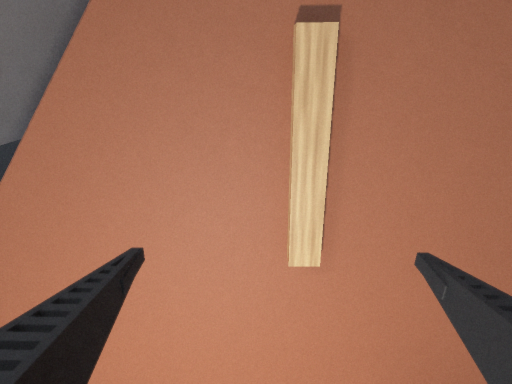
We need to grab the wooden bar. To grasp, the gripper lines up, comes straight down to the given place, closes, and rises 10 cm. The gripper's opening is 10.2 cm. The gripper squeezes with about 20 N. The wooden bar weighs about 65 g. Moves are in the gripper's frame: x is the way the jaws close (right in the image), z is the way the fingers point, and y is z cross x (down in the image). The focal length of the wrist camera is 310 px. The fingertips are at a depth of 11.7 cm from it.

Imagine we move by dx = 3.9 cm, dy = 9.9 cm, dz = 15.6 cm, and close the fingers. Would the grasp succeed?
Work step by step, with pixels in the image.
Open fingertips: [251, 251] and [357, 253]
Their height above the table: 0.9 cm
Way in: clear.
The fingers overlap it by 0.9 cm from their tips.
Width at the pads: 2.9 cm
Once gripped, the pads press on it head-on.
Weight: about 65 g
Center of mass: [308, 159], 9.2 cm horizontally from the middle of where it's gripped
The pads can hold that.
Answer: Yes
